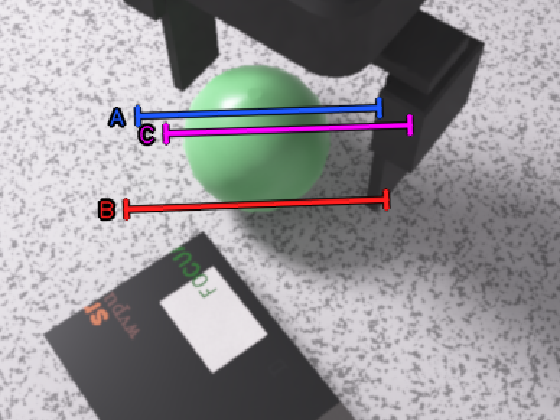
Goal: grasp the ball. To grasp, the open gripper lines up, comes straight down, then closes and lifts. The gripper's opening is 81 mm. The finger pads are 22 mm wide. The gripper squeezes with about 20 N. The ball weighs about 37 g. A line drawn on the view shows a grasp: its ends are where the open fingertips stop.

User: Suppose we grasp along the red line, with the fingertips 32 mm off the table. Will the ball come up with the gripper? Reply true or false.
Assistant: false
